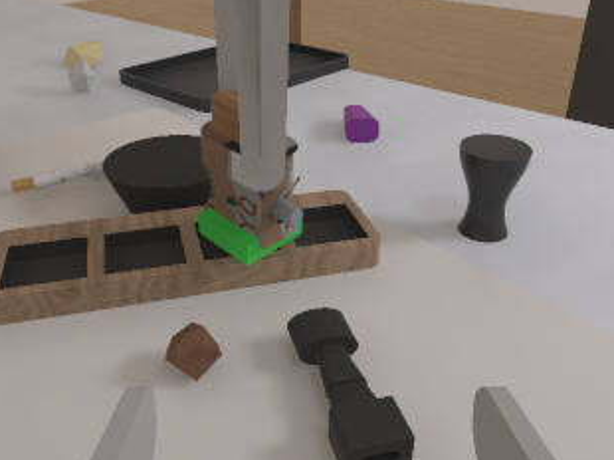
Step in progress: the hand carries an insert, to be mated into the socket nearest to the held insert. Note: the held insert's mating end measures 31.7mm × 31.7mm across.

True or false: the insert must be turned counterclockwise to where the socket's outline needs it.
False
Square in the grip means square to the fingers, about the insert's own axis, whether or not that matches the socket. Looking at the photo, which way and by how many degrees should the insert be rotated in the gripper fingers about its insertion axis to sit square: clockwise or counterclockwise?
clockwise, 30°
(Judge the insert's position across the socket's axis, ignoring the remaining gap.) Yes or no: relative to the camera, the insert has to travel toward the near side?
No
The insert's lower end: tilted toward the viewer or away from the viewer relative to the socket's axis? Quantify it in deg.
away, 6 deg
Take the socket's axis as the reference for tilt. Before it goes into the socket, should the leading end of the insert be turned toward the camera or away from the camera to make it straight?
toward
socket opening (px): (236, 235)
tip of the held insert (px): (250, 235)
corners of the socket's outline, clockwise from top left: (193, 222), (264, 213), (281, 249), (204, 260)
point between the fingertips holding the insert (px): (250, 159)
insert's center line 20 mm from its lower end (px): (249, 196)
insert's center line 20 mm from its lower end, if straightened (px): (248, 194)
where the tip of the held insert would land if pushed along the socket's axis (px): (250, 241)
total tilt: 6 deg
